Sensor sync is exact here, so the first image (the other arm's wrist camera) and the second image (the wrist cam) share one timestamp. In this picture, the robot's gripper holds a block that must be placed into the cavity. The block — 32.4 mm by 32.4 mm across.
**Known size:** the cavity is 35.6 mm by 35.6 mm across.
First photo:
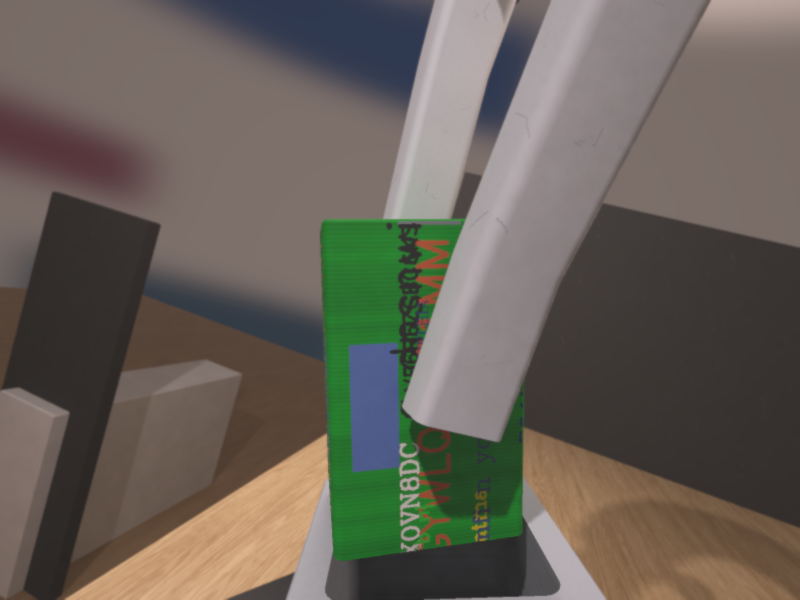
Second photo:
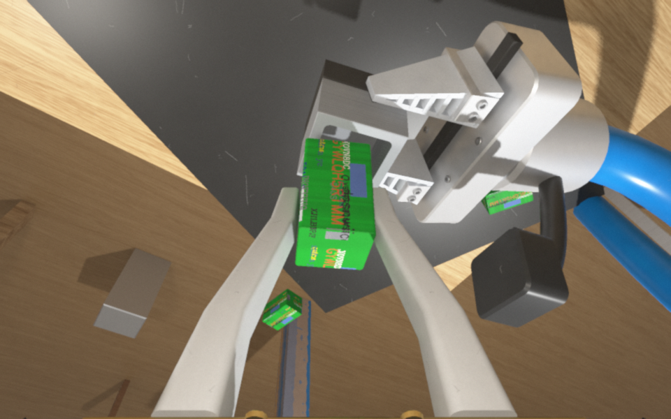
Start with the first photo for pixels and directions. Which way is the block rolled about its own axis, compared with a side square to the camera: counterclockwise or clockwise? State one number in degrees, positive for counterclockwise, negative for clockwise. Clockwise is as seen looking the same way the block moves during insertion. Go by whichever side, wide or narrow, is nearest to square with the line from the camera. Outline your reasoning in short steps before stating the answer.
Across its tip, its midline runs from [330, 506] to [489, 487]
Square to the camera, that would run from [331, 497] to [494, 496]
So it's rolled about 12° counterclockwise
Answer: 12
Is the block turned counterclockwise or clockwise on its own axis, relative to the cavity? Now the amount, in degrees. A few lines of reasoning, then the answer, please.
Across its tip, its midline runs from [330, 506] to [489, 487]
Matched to the cavity, that would run from [330, 499] to [493, 494]
So it's rolled about 10° counterclockwise
Answer: 10° counterclockwise
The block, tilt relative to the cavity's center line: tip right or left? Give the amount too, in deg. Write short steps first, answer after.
Tip at [412, 497]
50 mm back along its center line: [408, 244]
If it were straight, that would be at [408, 245]
The difference has a component of 1.2 px right
At about 5.23 px/mm, that's 1.2 / 5.23 = 0.2 mm
Its tail end leans asin(0.2 / 50) = 0° that way
Answer: 0°
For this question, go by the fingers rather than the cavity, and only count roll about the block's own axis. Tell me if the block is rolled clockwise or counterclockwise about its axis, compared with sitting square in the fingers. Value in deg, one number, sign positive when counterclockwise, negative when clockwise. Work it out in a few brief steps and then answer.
Across its tip, its midline runs from [330, 506] to [489, 487]
Square in the fingers, that would run from [331, 512] to [485, 482]
So it's rolled about 7° clockwise
Answer: -7
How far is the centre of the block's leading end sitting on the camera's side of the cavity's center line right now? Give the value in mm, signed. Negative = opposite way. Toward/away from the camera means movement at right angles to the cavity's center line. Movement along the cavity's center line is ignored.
-6.5
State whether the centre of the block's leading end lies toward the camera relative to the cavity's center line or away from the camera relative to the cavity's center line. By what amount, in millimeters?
6.5 mm away
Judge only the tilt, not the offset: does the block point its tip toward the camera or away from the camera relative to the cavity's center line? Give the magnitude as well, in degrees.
4° away
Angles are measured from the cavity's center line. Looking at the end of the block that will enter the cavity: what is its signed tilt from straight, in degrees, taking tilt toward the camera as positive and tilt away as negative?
-4°
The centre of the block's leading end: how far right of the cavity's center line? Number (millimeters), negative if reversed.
-3.9
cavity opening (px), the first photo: [433, 530]
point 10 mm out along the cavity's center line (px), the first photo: [432, 476]
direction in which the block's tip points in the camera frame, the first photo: [0.02, 0.99, 0.10]
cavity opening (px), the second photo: [348, 157]
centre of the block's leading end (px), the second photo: [334, 163]
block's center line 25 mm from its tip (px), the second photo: [333, 200]
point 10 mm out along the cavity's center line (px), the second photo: [348, 171]
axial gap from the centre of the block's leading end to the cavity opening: 3.0 mm
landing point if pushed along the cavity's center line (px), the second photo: [334, 159]
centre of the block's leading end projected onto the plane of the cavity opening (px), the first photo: [412, 511]
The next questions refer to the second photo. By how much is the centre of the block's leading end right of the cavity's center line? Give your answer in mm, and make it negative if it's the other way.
-7.4
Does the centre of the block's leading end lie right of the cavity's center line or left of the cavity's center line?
left
